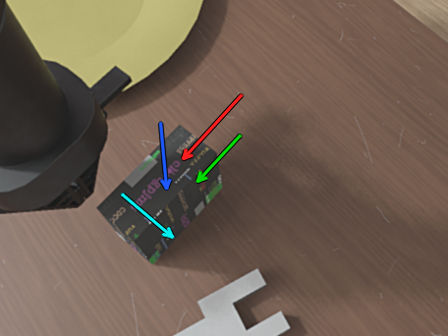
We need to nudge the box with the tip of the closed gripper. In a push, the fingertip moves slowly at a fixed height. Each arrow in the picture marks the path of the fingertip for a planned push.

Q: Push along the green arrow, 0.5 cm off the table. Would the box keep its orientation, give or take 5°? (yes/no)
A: yes
